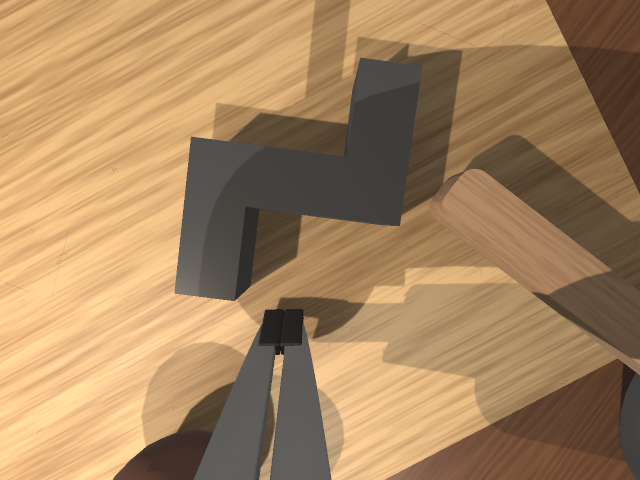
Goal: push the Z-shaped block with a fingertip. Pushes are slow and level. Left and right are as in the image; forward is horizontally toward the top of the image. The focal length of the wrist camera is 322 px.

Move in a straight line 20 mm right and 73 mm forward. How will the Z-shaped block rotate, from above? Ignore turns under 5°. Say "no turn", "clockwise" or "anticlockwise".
anticlockwise

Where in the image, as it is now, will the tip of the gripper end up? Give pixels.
(326, 159)

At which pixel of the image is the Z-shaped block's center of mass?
(298, 186)

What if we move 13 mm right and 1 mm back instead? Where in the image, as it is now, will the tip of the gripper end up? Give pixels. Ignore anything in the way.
(312, 316)
